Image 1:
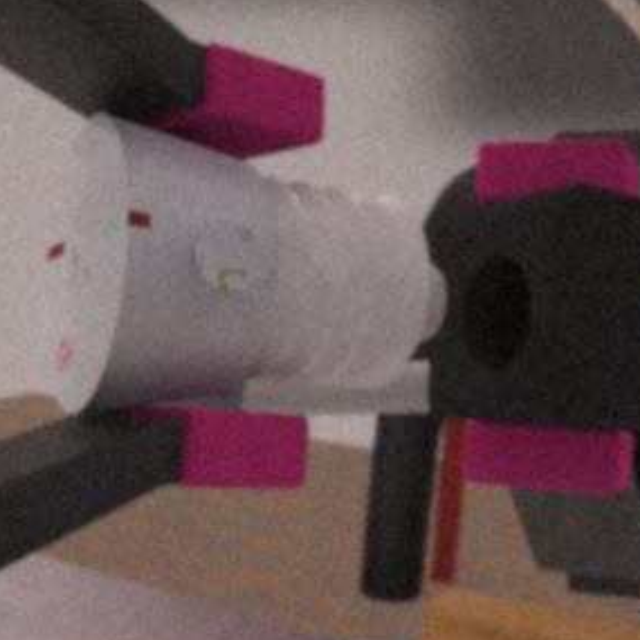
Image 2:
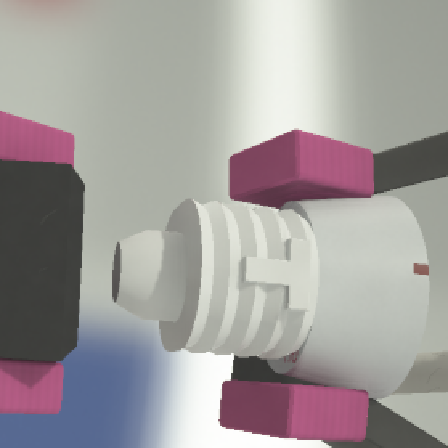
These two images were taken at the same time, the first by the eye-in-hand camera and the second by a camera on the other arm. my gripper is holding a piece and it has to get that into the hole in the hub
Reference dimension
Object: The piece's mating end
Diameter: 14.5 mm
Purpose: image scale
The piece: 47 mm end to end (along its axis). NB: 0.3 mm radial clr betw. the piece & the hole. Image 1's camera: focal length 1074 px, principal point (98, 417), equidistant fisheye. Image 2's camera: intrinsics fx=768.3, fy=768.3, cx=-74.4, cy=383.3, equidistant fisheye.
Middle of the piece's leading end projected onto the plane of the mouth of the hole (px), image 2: (76, 269)
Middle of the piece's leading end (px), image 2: (116, 272)
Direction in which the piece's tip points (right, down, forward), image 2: [-0.99, -0.07, 0.10]
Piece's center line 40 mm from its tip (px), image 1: (140, 268)
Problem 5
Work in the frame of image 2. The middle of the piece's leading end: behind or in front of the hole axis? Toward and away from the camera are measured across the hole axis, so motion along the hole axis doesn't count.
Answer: In front
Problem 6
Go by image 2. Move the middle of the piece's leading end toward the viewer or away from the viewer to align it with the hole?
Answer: Away
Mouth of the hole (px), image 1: (495, 312)
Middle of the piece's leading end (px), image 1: (425, 302)
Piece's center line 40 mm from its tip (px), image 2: (342, 293)
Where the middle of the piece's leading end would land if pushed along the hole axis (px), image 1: (464, 307)
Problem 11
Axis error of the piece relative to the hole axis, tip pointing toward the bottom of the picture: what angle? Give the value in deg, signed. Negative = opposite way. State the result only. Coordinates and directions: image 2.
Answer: 0.0
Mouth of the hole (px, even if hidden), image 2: (72, 280)
